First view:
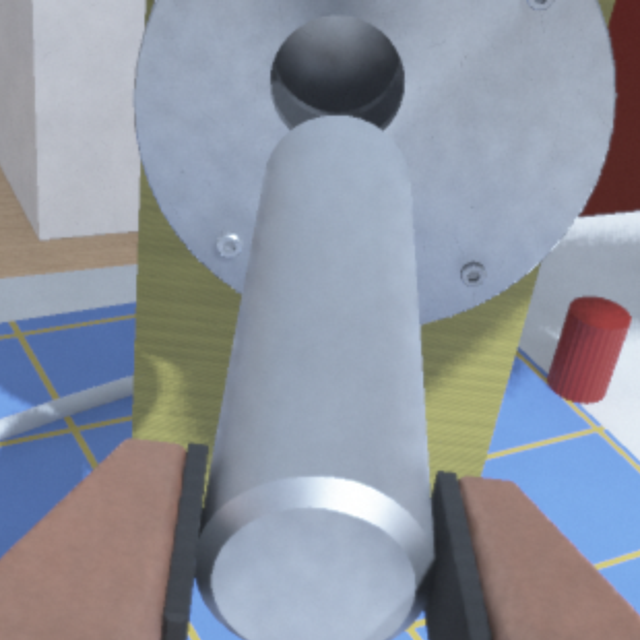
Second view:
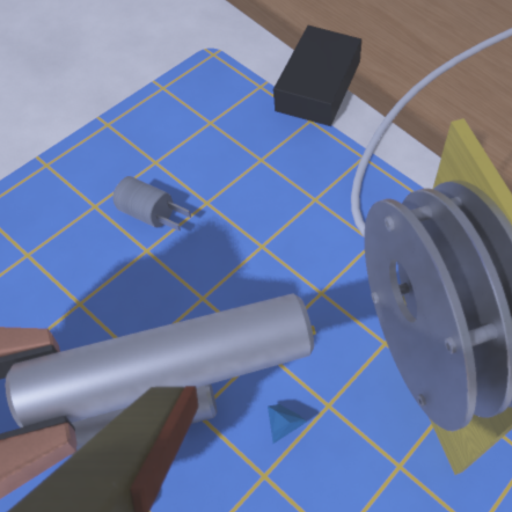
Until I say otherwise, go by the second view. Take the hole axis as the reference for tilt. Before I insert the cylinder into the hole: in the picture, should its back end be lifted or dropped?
Dropped
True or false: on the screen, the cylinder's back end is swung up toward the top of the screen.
True
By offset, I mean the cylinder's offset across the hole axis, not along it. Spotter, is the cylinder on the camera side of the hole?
No
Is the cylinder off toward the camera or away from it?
away
